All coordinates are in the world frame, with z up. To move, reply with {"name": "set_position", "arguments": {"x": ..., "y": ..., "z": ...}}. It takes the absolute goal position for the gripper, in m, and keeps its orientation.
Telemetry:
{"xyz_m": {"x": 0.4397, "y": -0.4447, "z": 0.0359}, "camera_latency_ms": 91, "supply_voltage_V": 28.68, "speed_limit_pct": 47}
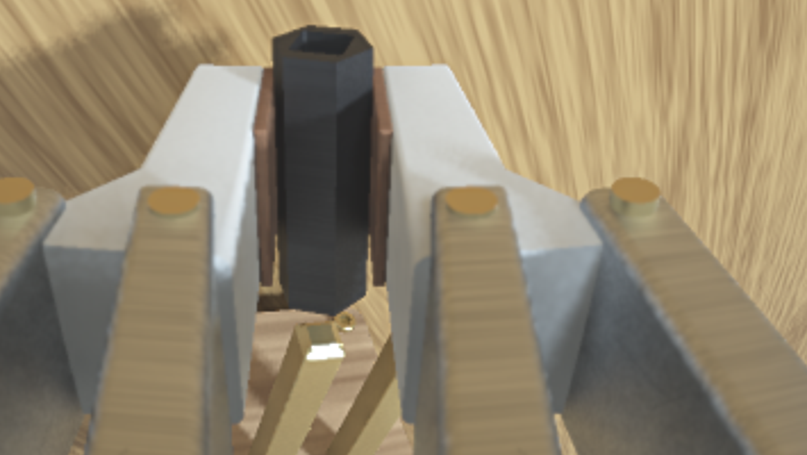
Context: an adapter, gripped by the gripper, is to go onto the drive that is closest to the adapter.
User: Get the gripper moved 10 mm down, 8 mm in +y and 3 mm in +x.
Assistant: {"name": "set_position", "arguments": {"x": 0.4427, "y": -0.4367, "z": 0.0259}}
